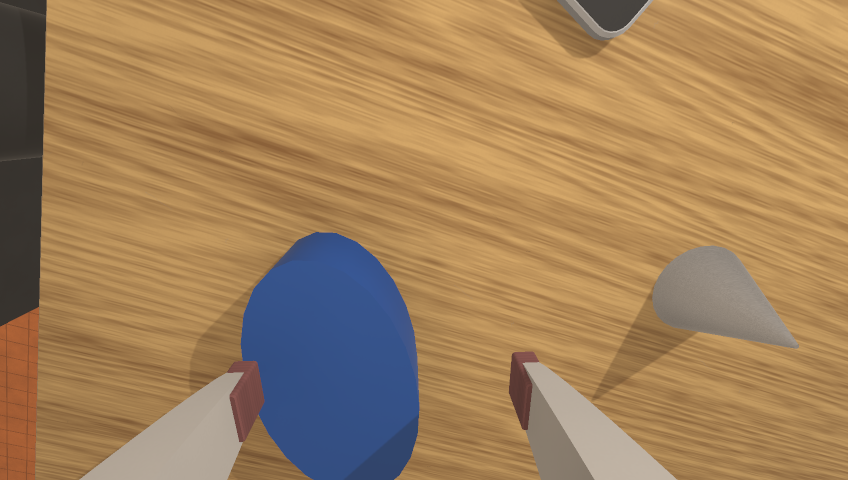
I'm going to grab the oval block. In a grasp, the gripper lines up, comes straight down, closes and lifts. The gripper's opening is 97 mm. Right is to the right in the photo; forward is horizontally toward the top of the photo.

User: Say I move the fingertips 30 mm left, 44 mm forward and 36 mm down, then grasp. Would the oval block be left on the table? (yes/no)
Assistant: yes
